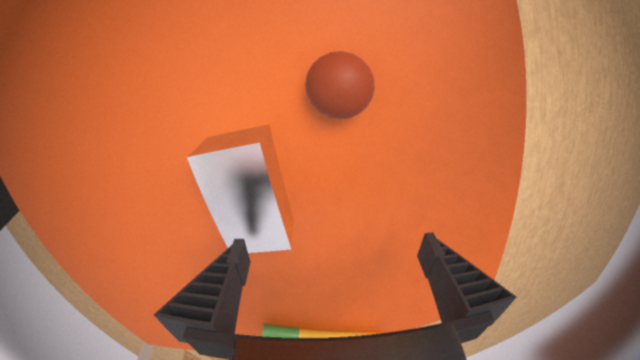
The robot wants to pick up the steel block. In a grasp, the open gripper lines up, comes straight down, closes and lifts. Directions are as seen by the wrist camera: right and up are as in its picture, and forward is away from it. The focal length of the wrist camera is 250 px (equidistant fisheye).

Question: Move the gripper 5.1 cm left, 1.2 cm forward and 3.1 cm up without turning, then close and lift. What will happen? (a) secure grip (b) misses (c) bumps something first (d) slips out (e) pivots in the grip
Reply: a

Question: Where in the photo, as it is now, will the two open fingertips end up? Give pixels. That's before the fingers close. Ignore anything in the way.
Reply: (178, 191) and (330, 189)
